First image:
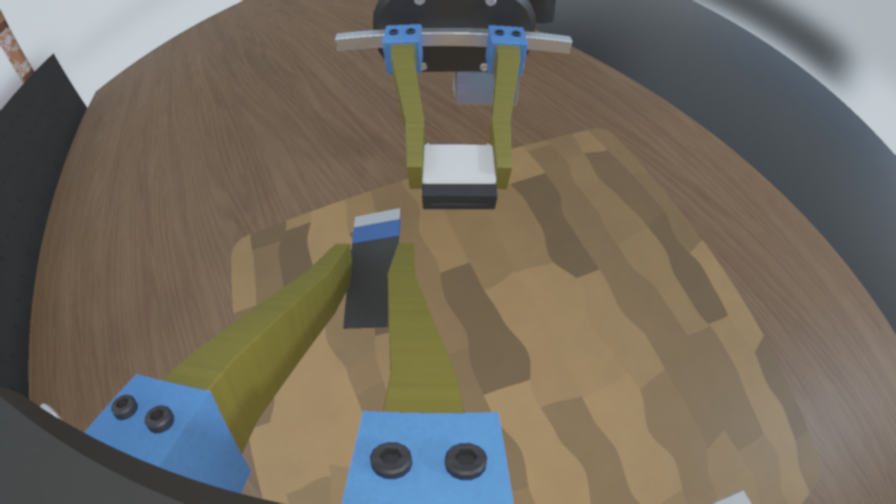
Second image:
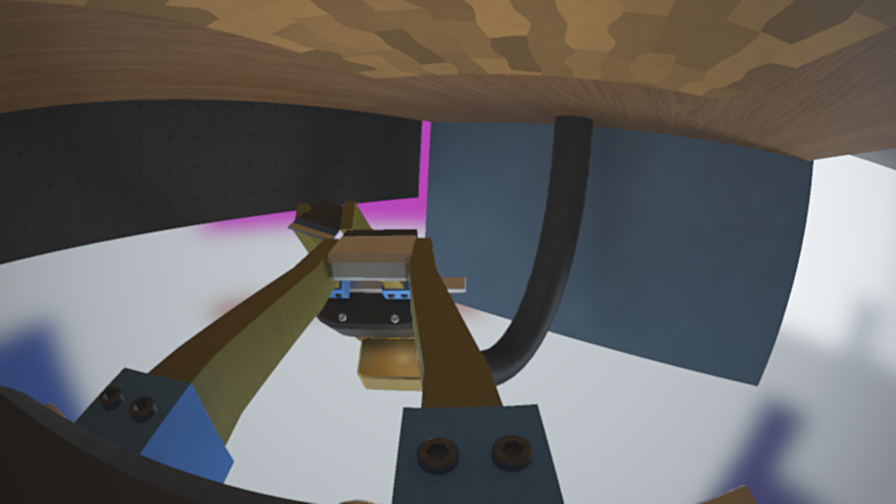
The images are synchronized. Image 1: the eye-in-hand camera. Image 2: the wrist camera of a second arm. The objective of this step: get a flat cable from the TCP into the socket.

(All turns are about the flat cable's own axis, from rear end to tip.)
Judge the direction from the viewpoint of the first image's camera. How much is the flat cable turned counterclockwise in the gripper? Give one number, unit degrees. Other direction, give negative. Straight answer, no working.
19
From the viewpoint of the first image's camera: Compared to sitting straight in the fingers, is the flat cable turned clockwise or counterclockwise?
counterclockwise
